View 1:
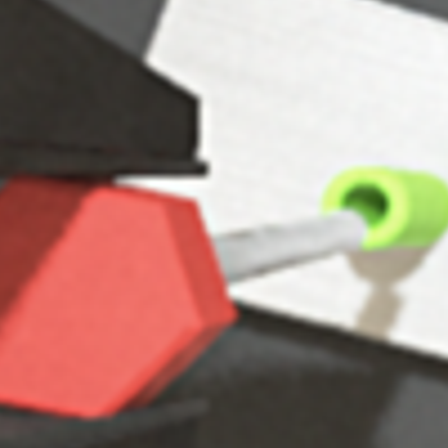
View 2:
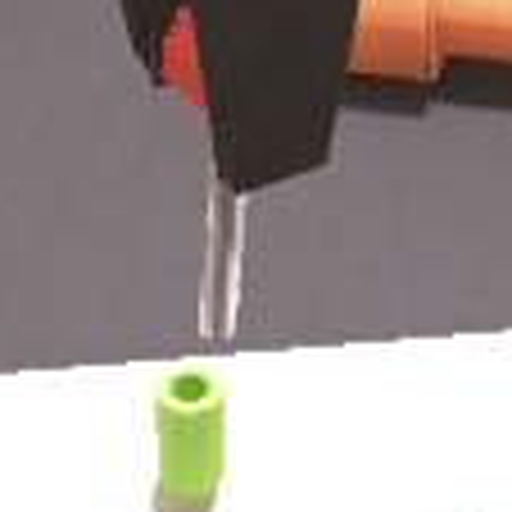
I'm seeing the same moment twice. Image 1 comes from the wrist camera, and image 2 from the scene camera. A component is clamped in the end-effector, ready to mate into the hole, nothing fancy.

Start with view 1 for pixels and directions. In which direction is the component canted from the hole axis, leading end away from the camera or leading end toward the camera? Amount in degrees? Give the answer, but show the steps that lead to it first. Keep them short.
Leading end at (344, 231)
30 mm back along its center line: (178, 270)
If it were straight, that would be at (162, 231)
The difference has a component of 16.8 px toward the camera
At about 15.4 px/mm, that's 16.8 / 15.4 = 1.1 mm
Its rear end leans asin(1.1 / 30) = 2° that way, so its leading end points away from the camera
Answer: 2° away
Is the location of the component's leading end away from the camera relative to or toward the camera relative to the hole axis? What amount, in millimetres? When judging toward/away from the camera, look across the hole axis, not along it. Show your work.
View 1: leading end at (344, 231), hole at (362, 206)
View 2: leading end at (216, 331), hole at (189, 385)
Let g be the gap along the axis, d the offset away from view 1's camera, and s the offset downward in view 1
s ≈ 2.4 mm
In view 1 it looks 1.2 mm out along the axis: 0.36 g + 0.93 d - 0.02 s = 1.2
In view 2 it looks 5.9 mm out along the axis: 0.72 g - 0.25 d - 0.65 s = 5.9
Solving: g = 9.5 mm, d = -2.4 mm
Answer: 2.4 mm toward
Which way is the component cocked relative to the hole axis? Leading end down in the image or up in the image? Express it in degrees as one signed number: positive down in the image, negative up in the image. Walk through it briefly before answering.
Leading end at (344, 231)
30 mm back along its center line: (178, 270)
If it were straight, that would be at (162, 231)
The difference has a component of 39.0 px down in the image
At about 14.19 px/mm, that's 39.0 / 14.19 = 2.7 mm
Its rear end leans asin(2.7 / 30) = 5° that way, so its leading end points up in the image
Answer: -5
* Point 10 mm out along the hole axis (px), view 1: (316, 204)
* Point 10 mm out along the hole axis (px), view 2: (188, 320)
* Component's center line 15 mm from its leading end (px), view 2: (224, 236)
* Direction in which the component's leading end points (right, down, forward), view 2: [-0.08, 0.68, 0.73]
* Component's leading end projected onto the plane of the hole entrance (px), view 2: (216, 393)
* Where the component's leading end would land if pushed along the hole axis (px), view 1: (387, 231)
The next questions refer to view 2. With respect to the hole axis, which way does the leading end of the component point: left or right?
Left
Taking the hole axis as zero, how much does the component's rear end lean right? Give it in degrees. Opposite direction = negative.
4
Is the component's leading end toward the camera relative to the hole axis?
Yes
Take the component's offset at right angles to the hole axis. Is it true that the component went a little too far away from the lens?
No
